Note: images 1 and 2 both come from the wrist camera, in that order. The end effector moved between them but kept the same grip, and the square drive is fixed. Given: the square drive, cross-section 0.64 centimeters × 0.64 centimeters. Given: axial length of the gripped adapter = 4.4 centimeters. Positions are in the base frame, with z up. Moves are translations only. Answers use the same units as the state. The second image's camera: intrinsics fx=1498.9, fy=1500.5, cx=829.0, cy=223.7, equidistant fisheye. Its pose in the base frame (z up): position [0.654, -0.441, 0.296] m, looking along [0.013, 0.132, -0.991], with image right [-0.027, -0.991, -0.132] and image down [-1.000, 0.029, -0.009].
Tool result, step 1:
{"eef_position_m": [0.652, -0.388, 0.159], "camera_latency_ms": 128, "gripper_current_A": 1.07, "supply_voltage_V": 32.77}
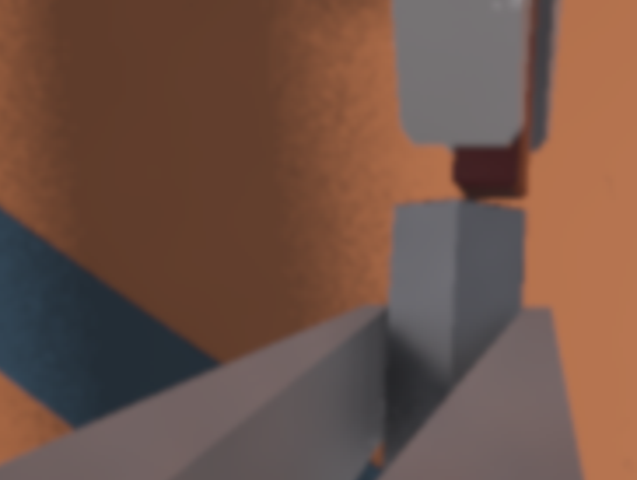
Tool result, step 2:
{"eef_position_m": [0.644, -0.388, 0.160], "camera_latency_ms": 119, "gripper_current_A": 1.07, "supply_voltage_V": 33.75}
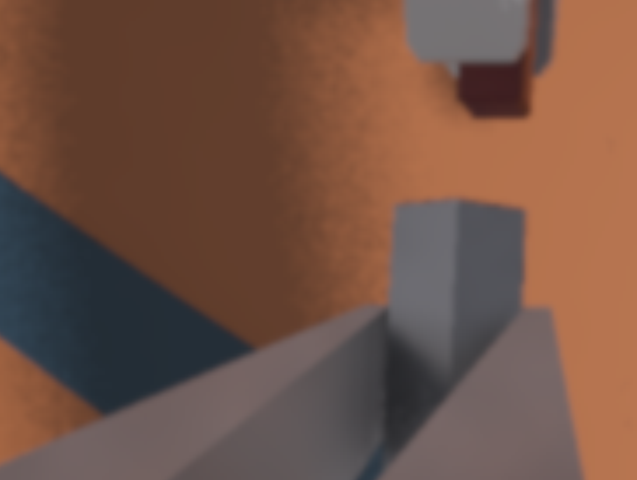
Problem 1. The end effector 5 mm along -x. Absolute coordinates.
[0.639, -0.388, 0.160]

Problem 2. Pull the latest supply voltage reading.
33.75 V
